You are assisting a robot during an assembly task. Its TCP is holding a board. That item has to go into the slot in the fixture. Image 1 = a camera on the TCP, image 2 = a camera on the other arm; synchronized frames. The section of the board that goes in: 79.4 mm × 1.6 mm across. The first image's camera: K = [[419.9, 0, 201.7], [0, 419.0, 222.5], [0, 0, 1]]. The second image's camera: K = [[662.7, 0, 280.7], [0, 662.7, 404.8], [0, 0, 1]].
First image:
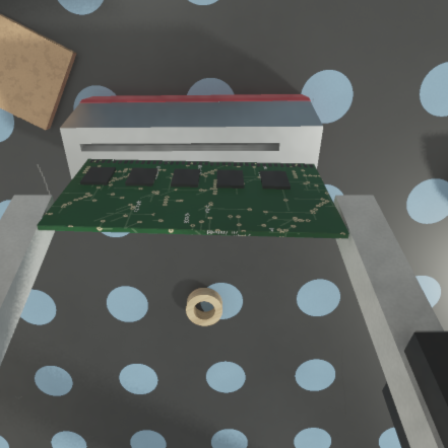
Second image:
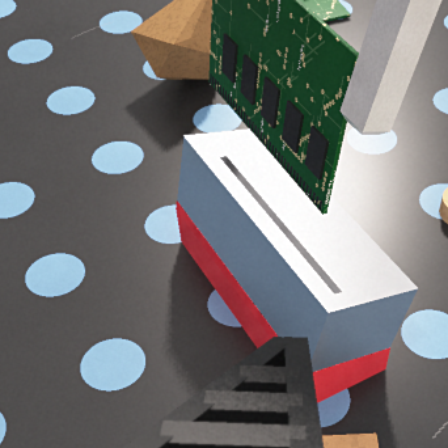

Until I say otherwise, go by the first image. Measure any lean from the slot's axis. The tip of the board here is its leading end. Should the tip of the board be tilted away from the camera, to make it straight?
No
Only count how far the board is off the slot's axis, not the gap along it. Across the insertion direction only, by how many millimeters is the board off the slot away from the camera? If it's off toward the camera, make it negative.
-6.7 mm
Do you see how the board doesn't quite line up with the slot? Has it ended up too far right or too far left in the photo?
It's ended up too far right.
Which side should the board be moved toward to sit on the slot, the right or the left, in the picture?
left
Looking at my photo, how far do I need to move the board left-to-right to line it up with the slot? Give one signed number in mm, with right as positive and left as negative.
-8.7 mm
